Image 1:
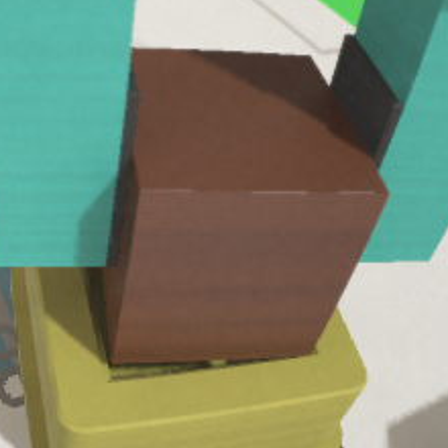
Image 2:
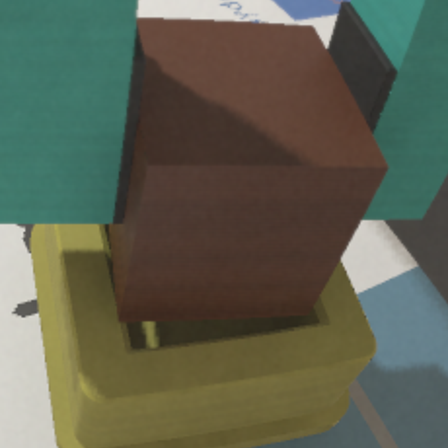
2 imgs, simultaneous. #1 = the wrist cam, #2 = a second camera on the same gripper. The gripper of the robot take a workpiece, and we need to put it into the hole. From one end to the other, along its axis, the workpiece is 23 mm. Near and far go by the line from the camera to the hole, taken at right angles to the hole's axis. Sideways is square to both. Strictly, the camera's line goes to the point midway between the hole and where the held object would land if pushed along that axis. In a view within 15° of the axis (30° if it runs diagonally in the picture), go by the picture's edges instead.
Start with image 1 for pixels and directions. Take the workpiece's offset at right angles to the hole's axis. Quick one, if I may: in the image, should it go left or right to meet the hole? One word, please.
left
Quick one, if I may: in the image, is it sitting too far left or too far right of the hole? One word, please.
right
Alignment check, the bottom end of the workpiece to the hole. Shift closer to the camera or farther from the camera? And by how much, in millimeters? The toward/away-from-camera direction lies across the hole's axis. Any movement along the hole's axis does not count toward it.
Farther, 0.5 mm
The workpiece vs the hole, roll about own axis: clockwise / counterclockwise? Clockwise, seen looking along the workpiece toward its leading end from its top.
Clockwise
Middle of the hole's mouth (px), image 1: (189, 281)
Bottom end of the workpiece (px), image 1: (198, 280)
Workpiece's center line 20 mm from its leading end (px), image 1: (234, 139)
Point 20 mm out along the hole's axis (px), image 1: (223, 143)
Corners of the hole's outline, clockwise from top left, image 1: (76, 220), (247, 207), (310, 349), (111, 375)
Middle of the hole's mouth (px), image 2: (206, 251)
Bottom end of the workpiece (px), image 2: (201, 240)
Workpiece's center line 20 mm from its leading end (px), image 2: (239, 109)
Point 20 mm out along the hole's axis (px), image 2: (245, 123)
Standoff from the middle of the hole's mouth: 1.1 mm
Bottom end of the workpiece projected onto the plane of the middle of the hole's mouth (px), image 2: (199, 246)
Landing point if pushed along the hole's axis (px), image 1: (196, 287)
